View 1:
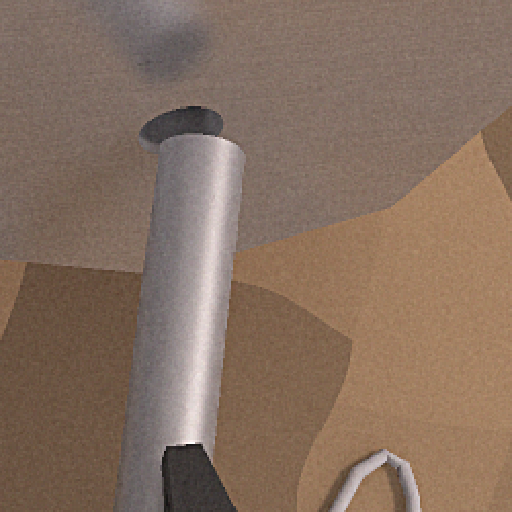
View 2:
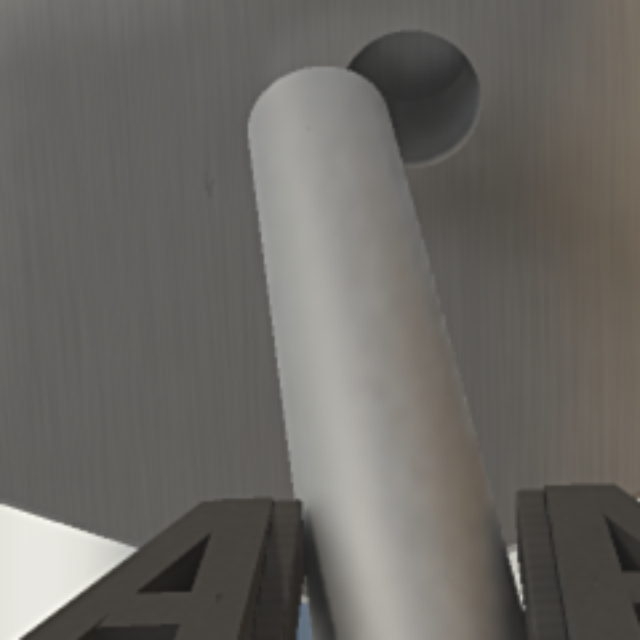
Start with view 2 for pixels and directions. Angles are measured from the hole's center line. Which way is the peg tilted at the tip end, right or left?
Left
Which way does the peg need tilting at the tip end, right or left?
Right
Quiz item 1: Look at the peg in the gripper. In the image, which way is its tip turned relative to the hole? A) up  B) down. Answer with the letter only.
A
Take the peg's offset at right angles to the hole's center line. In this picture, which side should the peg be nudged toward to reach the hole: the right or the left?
It should be nudged toward the right.
